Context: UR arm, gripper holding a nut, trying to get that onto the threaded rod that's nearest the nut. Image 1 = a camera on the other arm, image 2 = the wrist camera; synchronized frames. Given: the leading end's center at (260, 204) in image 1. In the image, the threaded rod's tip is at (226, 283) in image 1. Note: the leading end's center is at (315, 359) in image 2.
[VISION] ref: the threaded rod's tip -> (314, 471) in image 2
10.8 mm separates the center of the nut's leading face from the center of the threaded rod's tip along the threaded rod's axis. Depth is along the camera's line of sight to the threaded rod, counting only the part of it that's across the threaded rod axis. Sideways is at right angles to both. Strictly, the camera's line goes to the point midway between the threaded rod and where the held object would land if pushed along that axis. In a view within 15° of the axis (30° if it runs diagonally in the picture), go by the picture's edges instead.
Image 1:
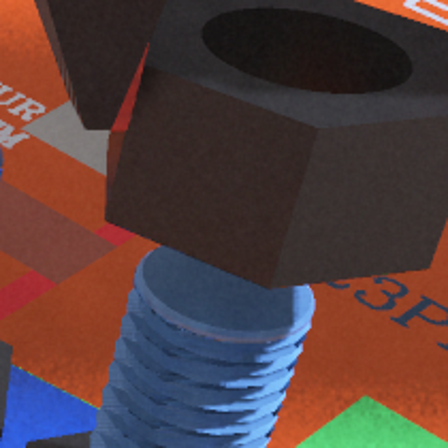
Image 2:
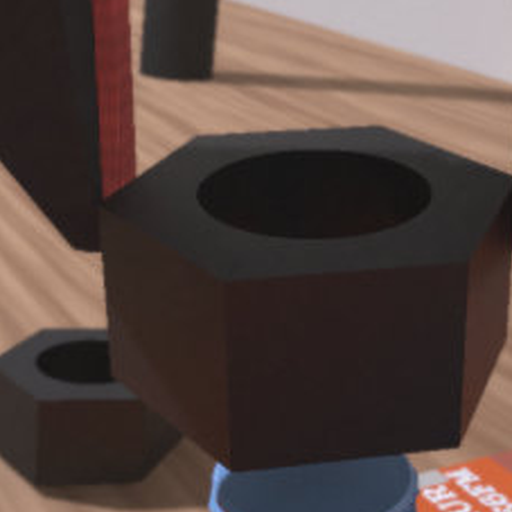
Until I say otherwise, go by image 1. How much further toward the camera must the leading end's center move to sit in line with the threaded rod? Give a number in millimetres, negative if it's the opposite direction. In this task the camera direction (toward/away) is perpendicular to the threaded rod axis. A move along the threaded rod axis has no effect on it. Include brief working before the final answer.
Image 1: leading end at (260, 204), threaded rod at (226, 283)
Image 2: leading end at (315, 359), threaded rod at (314, 471)
Let g be the gap along the axis, d the offset away from image 1's camera, and s the offset to the right in image 1
s ≈ 0.9 mm
In image 1 it looks 8.6 mm out along the axis: 0.86 g + 0.51 d = 8.6
In image 2 it looks 10.0 mm out along the axis: 0.84 g - 0.47 d + 0.28 s = 10.0
Solving: g = 10.8 mm, d = -1.4 mm
Answer: -1.4

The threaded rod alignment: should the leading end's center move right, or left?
left

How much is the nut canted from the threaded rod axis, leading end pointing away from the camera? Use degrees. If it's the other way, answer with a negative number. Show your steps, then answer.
If it were straight, the nut would be seen about 62° from end-on
It's seen about 65° from end-on
Its rear end leans 65 - 62 = 3° away from the camera, so its leading end points toward the camera
Answer: -3
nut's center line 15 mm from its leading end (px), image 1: (300, 68)
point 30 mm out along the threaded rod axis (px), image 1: (306, 24)
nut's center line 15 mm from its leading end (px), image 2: (314, 211)
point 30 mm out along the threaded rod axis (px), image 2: (318, 168)
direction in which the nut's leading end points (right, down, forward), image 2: [-0.01, 0.93, 0.37]
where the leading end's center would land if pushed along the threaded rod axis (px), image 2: (314, 461)
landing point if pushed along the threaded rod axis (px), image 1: (232, 292)
